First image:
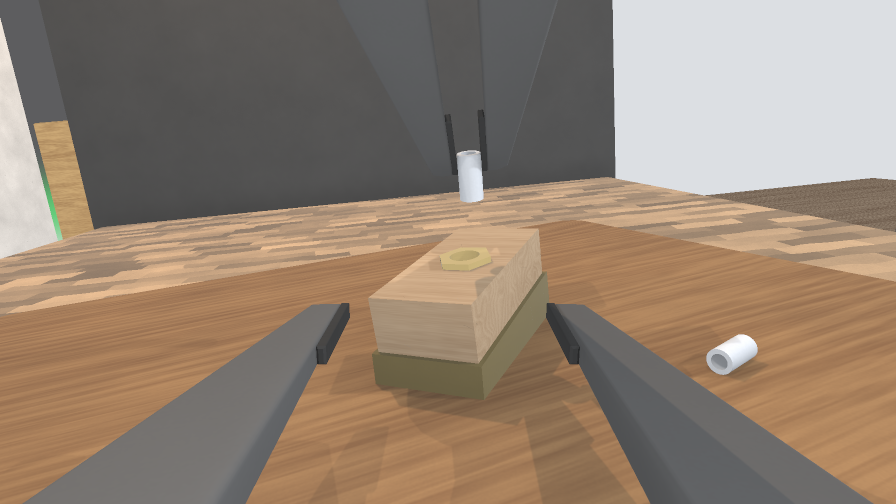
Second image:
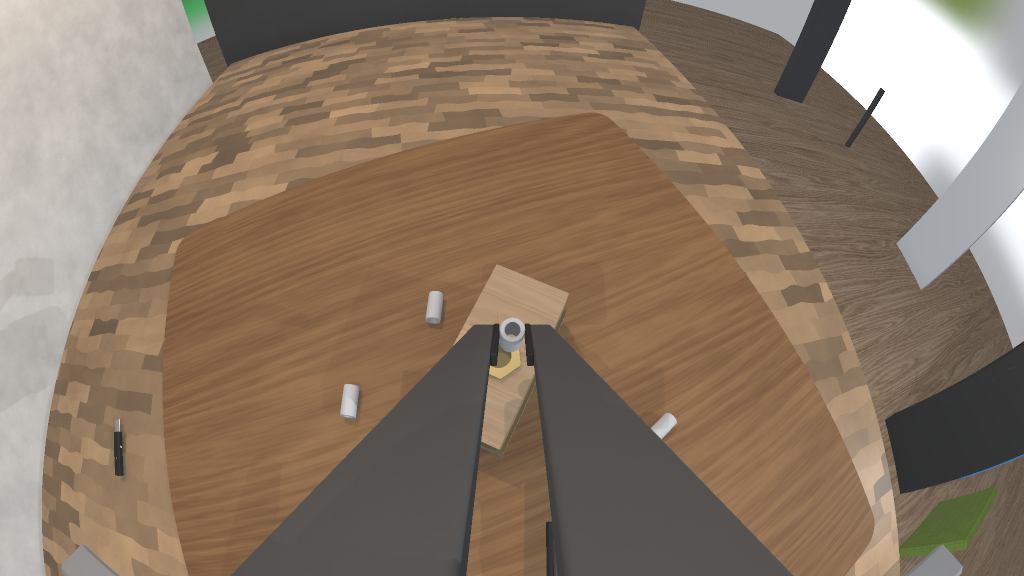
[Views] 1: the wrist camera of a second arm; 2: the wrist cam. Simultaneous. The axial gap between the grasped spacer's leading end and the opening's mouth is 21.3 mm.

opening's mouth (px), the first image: (464, 255)
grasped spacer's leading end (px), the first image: (471, 198)
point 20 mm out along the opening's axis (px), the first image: (457, 203)
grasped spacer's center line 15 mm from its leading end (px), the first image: (468, 157)
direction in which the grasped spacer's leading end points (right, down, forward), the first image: [0.09, 0.92, 0.38]
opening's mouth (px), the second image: (498, 355)
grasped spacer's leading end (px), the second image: (510, 341)
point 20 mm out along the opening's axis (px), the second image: (496, 341)
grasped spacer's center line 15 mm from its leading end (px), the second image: (512, 330)
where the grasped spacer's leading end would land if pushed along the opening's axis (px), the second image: (510, 356)
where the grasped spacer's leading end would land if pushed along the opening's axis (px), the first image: (478, 254)
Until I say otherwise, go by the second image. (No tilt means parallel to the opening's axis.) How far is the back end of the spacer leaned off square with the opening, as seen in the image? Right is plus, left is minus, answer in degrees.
2°
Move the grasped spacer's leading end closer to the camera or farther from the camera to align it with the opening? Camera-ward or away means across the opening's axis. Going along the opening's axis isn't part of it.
farther
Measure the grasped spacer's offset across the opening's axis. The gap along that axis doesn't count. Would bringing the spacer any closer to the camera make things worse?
Yes
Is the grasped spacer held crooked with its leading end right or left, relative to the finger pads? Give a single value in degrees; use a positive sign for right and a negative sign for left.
-3
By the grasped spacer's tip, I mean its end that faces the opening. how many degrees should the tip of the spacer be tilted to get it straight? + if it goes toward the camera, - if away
+5°
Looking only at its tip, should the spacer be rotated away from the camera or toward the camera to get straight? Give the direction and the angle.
Toward the camera, 5°
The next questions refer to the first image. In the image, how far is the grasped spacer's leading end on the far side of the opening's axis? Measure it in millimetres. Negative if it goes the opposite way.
-0.4
